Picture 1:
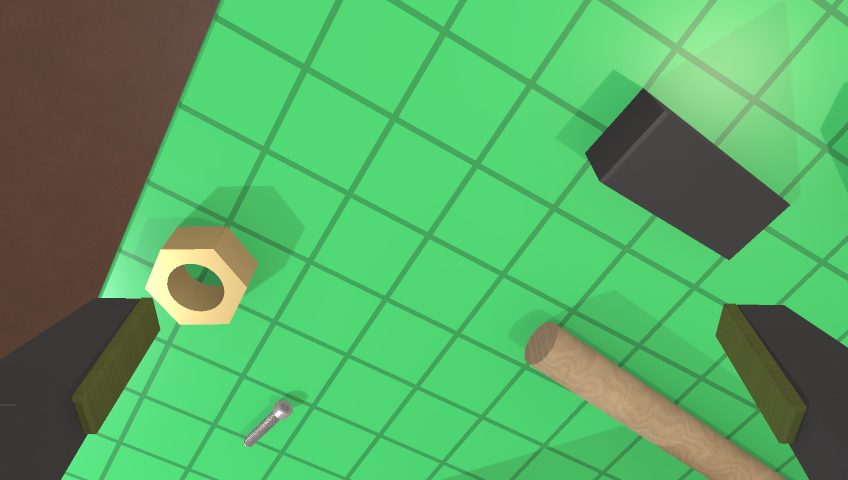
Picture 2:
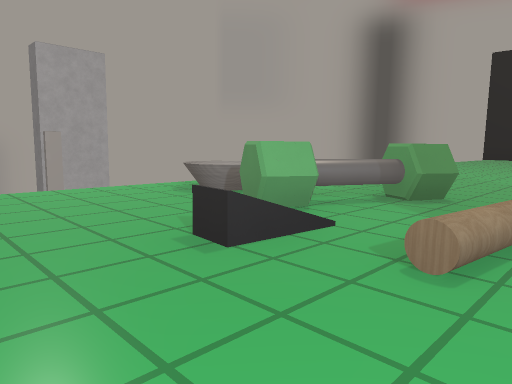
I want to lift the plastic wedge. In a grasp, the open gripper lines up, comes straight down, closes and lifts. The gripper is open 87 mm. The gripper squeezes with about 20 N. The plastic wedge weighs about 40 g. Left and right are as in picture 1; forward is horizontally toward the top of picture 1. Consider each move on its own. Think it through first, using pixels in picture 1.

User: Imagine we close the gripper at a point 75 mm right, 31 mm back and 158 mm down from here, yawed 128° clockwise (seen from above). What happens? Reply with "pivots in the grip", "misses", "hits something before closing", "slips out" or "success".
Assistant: Open fingertips: [553, 222] and [720, 53]
Their height above the table: 14 mm
Way in: clear.
The fingers overlap it by 14 mm from their tips.
Width at the pads: 33 mm
Once gripped, the pads press on it head-on.
Weight: about 40 g
Center of mass: [675, 172], 25 mm horizontally from the middle of where it's gripped
The pads can hold that.
Answer: success

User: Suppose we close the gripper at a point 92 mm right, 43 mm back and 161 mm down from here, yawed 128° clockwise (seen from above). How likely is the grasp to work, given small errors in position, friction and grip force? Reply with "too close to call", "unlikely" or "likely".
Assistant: Open fingertips: [591, 243] and [757, 83]
Their height above the table: 11 mm
Way in: clear.
The fingers overlap it by 11 mm from their tips.
Width at the pads: 33 mm
Once gripped, the pads press on it head-on.
Weight: about 40 g
Center of mass: [675, 172], 4 mm horizontally from the middle of where it's gripped
The pads can hold that.
Answer: likely

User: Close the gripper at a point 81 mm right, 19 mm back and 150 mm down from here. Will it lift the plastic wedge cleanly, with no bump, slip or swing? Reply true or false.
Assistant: Open fingertips: [539, 119] and [778, 120]
Their height above the table: 22 mm
Way in: clear.
The fingers overlap it by 6 mm from their tips.
They meet a corner or a slope.
That's too steep for friction to hold.
Answer: false

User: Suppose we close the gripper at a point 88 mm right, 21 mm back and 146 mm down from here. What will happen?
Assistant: Open fingertips: [561, 127] and [803, 128]
Their height above the table: 25 mm
Way in: clear.
The fingers overlap it by 3 mm from their tips.
They meet a corner or a slope.
That's too steep for friction to hold.
Answer: It slips out of the fingers as they lift.

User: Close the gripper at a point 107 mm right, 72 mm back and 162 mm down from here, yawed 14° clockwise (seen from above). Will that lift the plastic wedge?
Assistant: Open fingertips: [593, 209] and [785, 256]
Their height above the table: 10 mm
Way in: clear.
The fingers overlap it by 5 mm from their tips.
They meet a corner or a slope.
That's too steep for friction to hold.
Answer: No.
